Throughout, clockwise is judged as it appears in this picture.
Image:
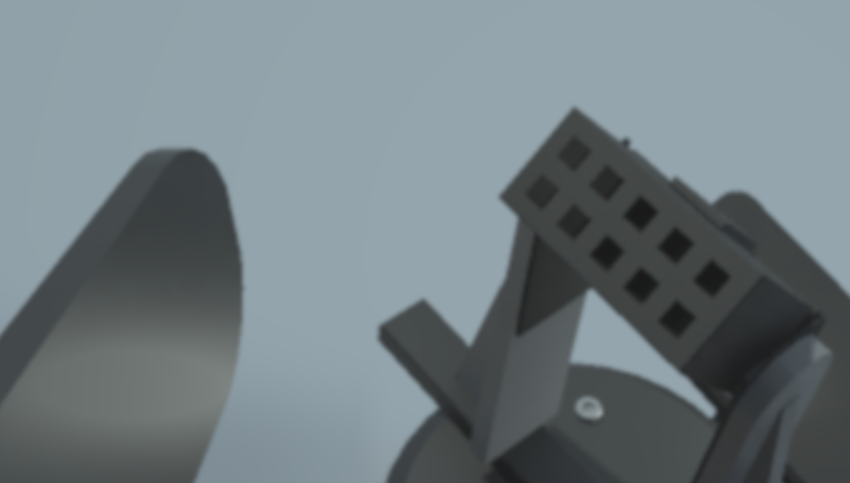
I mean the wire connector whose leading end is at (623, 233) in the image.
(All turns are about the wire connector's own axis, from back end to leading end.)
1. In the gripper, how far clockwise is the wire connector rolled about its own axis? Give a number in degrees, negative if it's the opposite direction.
-1.2
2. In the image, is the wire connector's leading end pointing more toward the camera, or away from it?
toward
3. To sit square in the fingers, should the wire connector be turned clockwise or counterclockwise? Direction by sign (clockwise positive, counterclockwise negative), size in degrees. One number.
1.2
